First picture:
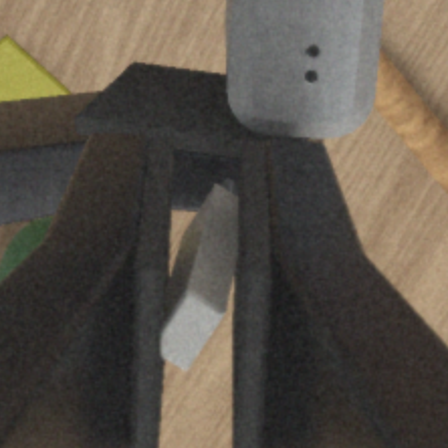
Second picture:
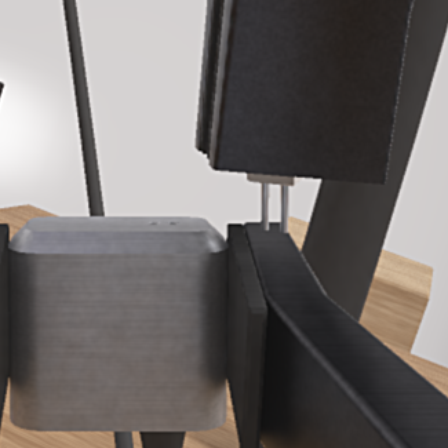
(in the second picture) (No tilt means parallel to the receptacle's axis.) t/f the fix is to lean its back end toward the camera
false
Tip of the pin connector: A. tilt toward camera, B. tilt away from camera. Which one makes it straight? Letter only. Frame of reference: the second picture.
A
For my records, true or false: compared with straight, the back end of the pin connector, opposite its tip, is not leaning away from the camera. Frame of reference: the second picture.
True
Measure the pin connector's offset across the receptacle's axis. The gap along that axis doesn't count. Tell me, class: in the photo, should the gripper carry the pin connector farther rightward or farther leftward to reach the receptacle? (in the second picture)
It should carry it farther leftward.
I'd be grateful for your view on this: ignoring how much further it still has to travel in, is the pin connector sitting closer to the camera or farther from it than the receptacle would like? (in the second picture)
closer
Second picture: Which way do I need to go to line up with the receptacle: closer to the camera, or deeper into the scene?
Deeper into the scene.
